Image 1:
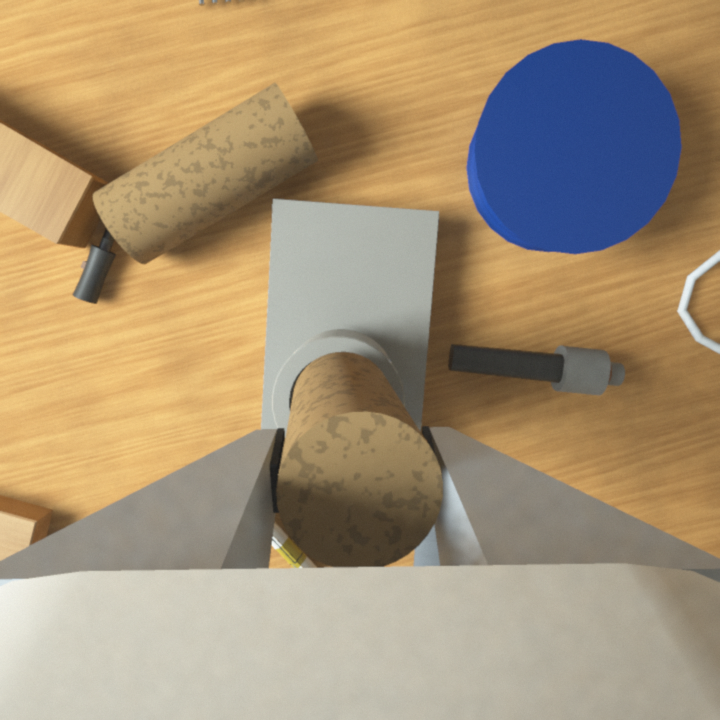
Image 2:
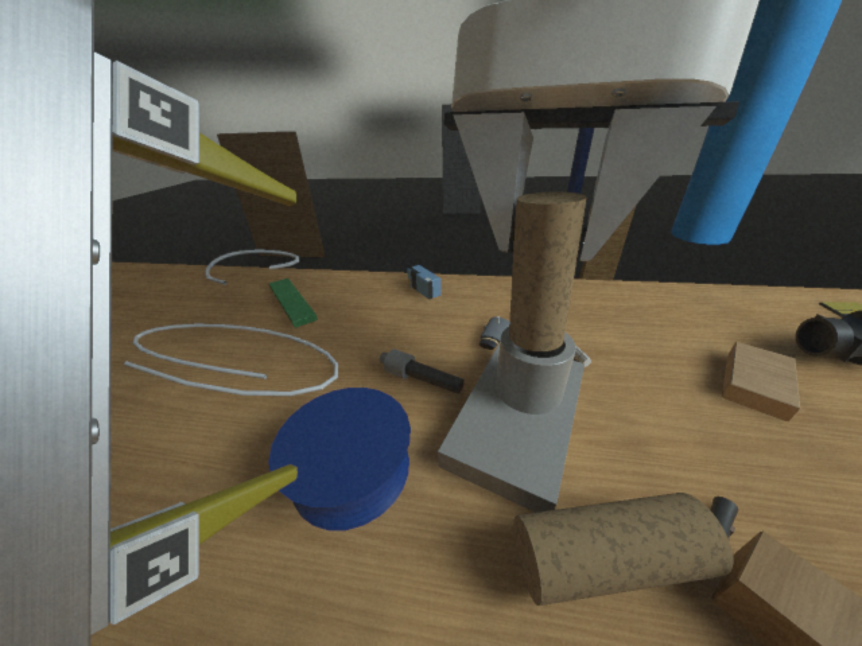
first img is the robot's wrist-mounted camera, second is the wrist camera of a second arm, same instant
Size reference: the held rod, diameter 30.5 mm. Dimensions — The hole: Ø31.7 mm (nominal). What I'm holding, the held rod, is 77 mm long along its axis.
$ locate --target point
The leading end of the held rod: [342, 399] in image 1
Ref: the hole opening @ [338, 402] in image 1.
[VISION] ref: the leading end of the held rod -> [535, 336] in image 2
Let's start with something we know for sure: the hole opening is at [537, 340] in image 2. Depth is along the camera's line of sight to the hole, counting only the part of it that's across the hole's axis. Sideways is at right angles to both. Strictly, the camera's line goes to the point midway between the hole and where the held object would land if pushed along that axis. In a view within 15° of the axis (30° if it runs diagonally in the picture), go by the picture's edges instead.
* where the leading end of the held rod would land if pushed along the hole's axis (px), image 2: [534, 342]
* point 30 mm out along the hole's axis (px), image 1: [335, 423]
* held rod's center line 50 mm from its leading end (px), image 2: [544, 253]
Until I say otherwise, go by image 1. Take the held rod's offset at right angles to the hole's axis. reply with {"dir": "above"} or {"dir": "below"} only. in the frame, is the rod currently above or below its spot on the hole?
{"dir": "above"}
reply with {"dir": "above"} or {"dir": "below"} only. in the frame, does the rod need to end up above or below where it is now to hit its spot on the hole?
{"dir": "below"}
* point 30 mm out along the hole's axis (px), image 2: [545, 296]
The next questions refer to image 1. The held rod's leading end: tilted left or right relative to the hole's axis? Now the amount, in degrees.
left, 3.5 degrees
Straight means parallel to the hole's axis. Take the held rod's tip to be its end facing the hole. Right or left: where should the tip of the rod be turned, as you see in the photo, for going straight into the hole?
right
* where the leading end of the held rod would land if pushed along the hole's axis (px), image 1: [342, 397]
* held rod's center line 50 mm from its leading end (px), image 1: [351, 448]
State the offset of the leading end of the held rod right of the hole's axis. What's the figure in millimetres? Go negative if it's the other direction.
1.3
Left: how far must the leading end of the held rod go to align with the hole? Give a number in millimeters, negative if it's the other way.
1.3
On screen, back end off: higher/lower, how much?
Lower, 2.5°
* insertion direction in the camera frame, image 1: [-0.01, -0.11, 0.99]
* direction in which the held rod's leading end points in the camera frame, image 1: [-0.07, -0.15, 0.99]
